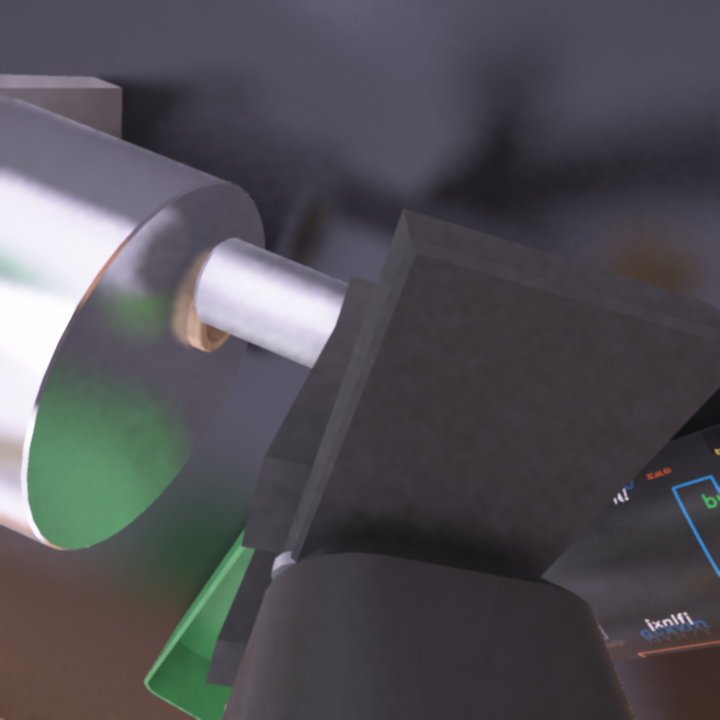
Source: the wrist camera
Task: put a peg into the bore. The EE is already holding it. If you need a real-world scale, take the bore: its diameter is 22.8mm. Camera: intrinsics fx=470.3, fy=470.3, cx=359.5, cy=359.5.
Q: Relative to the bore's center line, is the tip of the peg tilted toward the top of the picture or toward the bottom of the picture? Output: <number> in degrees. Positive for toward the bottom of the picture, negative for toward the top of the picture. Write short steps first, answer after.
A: Tip at (215,278)
20 mm back along its center line: (291,310)
If it were straight, that would be at (291,309)
The difference has a component of 0.4 px toward the bottom of the picture
At about 4.2 px/mm, that's 0.4 / 4.2 = 0.1 mm
Its back end leans asin(0.1 / 20) = 0° that way
Answer: 0
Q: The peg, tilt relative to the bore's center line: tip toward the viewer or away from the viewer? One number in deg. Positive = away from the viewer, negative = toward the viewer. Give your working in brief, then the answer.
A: If it were straight, the peg would be seen about 67° from end-on
It's seen about 66° from end-on
Its back end leans 67 - 66 = 1° toward the viewer, so its tip points away from the viewer
Answer: 1
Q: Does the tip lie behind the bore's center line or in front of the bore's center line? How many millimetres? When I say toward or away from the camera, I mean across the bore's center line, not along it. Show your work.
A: Tip at (215,278), bore at (227,306)
Gap along the axis ≈ 2.8 mm
Pushed straight in, it lands at (205,274)
Its miss has a component of 32.3 px toward the viewer
Scale that way ≈ 1.49 px/mm
Offset = 32.3 / 1.49 = 21.7 mm
Answer: 21.7 mm in front
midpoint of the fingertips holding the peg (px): (358,333)
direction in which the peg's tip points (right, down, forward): [-0.92, -0.38, 0.08]
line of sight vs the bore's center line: 70 degrees
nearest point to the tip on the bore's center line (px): (236,309)
